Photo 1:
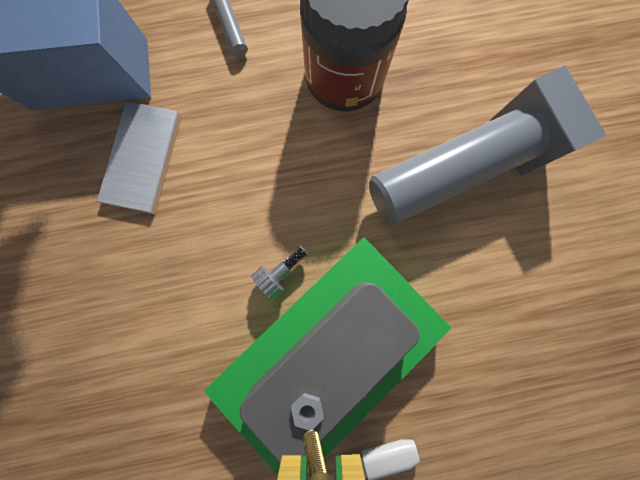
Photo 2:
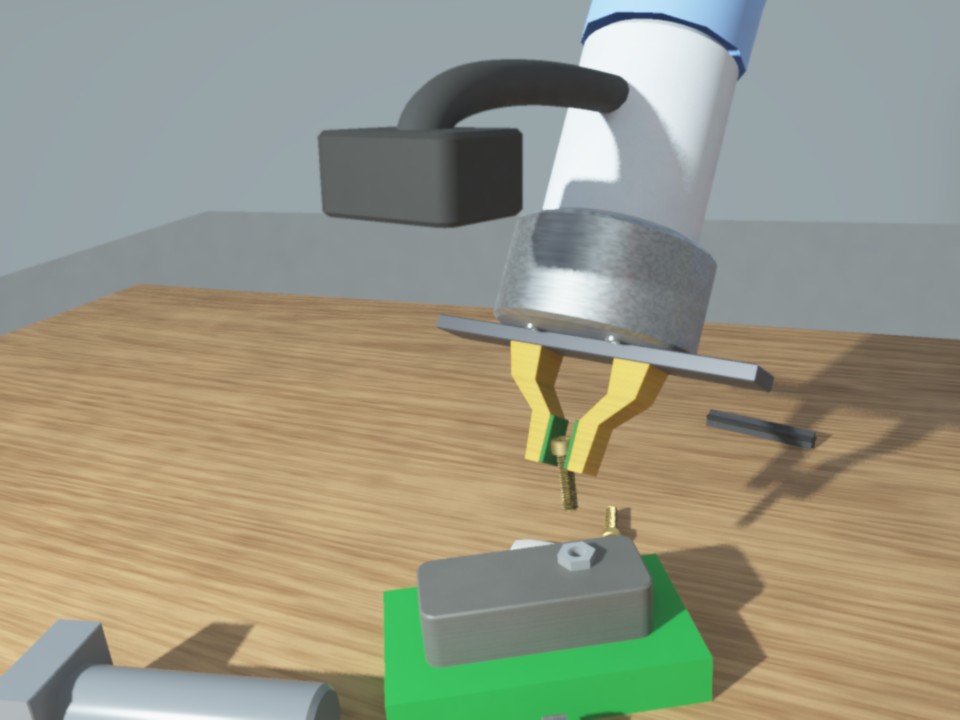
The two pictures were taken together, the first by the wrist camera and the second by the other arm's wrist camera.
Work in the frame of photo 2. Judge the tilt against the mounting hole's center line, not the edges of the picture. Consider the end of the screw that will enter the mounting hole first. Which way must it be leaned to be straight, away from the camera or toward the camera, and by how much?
Away from the camera, 11.9°
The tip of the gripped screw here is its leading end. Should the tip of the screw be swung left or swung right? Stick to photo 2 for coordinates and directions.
It should be swung left.
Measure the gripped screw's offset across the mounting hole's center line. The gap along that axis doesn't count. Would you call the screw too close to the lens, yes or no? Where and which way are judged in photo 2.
No
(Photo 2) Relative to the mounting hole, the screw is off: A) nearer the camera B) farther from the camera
B
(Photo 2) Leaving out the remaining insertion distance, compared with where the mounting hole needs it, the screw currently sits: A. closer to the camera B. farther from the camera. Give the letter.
B
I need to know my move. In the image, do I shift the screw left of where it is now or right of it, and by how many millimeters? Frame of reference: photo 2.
Right of it, 1 mm
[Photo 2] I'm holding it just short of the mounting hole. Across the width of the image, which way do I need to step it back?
To the right.
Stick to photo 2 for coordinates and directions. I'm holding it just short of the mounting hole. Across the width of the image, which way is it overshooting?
To the left.
